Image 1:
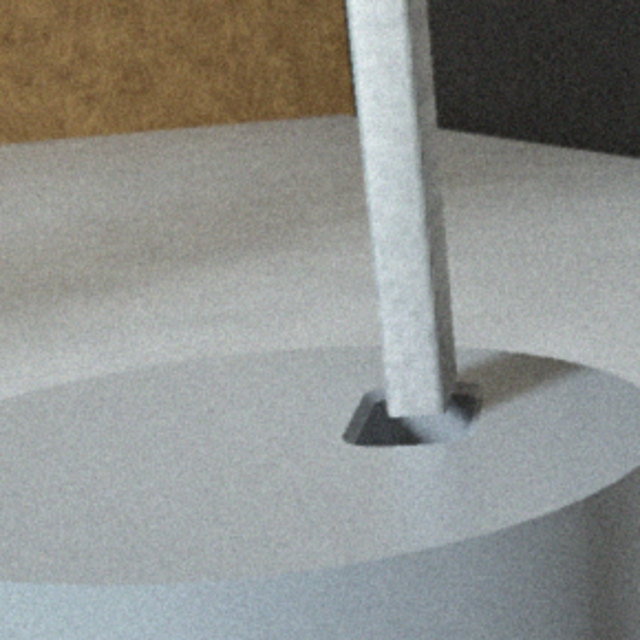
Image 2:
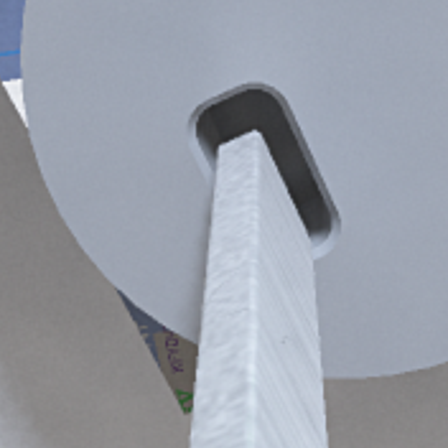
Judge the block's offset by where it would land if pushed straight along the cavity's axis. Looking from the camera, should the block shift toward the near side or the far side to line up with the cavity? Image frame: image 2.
Near side
